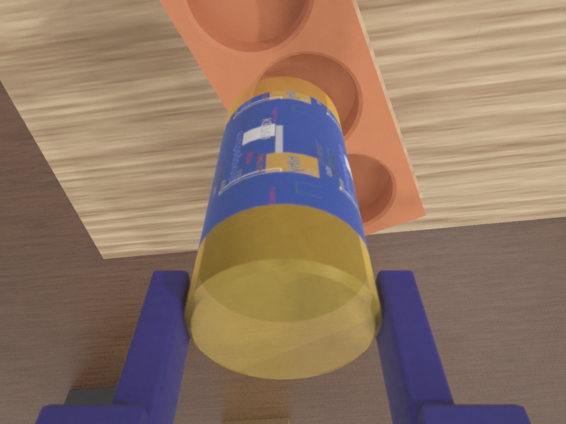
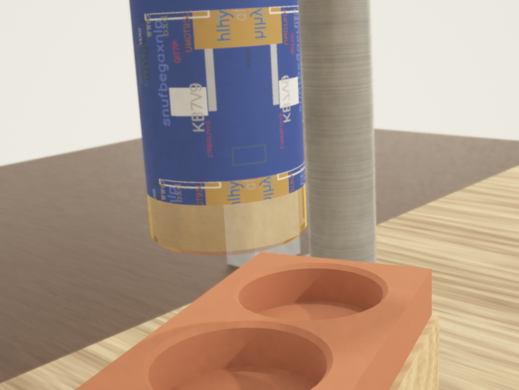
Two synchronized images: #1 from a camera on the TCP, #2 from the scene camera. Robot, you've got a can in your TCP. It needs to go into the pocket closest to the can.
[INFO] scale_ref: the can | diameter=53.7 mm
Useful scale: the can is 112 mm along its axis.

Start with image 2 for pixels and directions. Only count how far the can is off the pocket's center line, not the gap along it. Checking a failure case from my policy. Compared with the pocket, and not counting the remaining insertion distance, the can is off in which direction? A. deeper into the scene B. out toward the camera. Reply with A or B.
A
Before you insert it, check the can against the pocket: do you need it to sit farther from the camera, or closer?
Closer
